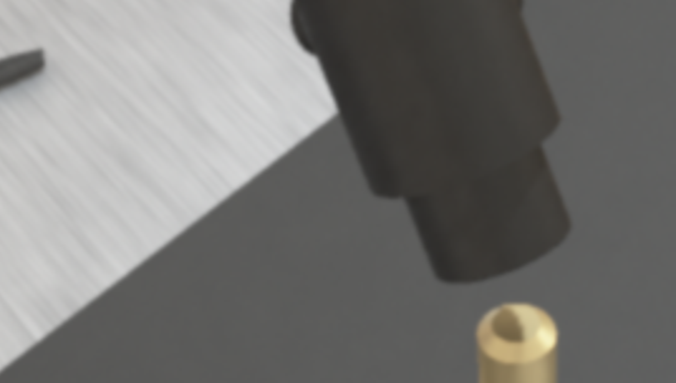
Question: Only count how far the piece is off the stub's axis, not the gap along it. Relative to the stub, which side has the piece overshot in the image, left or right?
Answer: Left
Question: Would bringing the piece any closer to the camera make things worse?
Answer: No
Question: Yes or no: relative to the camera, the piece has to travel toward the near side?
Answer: Yes
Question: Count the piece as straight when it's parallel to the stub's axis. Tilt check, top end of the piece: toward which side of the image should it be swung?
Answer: Right
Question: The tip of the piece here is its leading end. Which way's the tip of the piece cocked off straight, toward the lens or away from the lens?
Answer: Toward
